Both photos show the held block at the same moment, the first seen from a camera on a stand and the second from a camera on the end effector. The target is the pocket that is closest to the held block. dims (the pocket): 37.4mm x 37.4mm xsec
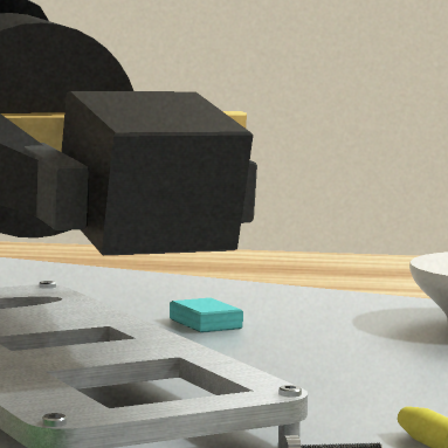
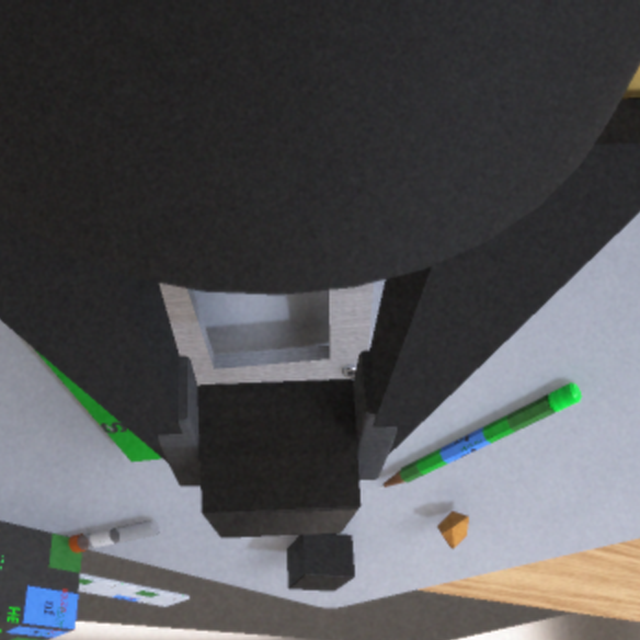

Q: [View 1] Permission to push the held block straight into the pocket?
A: No. Swing the held block's tail end 5.5 deg left and 11.7 deg to the far side, pivoting on its leading end. Twist it 5.2 deg counterclockwise, as seen from its tail end. Move the held block 9 mm to the near side. Then guide it straight in.
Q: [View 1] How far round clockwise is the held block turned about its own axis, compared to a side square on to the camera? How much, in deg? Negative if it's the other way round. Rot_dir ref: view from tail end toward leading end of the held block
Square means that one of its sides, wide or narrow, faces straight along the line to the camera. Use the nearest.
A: -22.7
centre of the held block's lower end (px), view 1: x=144, y=228
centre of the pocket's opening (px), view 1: x=146, y=381
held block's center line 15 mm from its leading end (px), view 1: x=151, y=169
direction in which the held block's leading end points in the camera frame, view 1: [-0.10, 0.92, 0.38]
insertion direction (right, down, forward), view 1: [-0.01, 0.98, 0.18]
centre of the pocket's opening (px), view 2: x=264, y=321
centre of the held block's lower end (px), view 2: x=276, y=409
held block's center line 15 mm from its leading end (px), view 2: x=278, y=468
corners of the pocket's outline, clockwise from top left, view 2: x=182, y=274, x=328, y=259, x=330, y=359, x=213, y=369
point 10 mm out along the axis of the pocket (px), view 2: x=264, y=350
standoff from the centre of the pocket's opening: 36 mm
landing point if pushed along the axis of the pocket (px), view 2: x=272, y=296
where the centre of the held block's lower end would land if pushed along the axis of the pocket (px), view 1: x=143, y=371
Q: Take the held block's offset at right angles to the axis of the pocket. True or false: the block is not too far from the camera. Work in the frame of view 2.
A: True
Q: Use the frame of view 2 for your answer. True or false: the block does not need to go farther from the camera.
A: False
